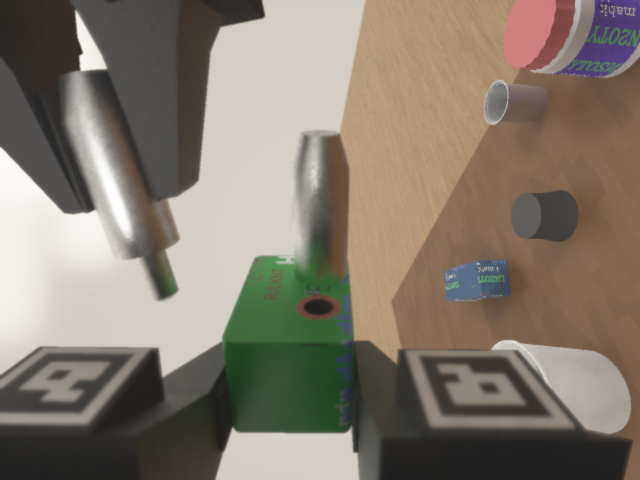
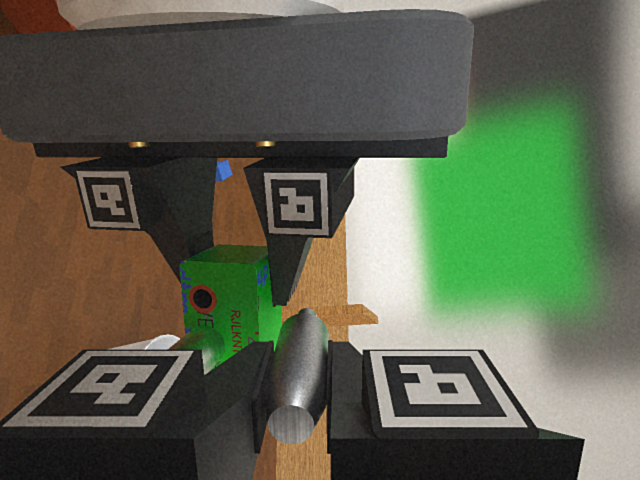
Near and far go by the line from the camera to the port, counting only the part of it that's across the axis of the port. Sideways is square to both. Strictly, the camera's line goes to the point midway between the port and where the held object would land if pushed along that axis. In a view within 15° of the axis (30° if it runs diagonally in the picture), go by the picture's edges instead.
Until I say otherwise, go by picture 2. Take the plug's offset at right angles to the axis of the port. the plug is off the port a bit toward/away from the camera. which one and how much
toward, 19.6 mm
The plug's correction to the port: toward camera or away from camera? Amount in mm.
Away from camera, 19.6 mm.
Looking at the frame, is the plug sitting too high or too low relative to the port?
Too low
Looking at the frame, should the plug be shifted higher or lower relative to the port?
Higher
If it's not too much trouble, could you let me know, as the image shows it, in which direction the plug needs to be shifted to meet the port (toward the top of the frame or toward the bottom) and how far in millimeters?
Toward the top of the frame, 23.9 mm
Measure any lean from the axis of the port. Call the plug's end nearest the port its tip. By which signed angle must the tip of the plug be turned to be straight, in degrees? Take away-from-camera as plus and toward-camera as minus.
-5.2°
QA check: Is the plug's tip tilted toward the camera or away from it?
The tip is tilted 5.2° away from the camera.
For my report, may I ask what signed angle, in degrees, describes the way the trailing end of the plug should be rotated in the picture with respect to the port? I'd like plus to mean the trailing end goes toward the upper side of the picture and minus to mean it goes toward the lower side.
+9.3°
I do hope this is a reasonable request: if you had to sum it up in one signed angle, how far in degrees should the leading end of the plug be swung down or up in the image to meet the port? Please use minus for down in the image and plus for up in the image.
-9.3°
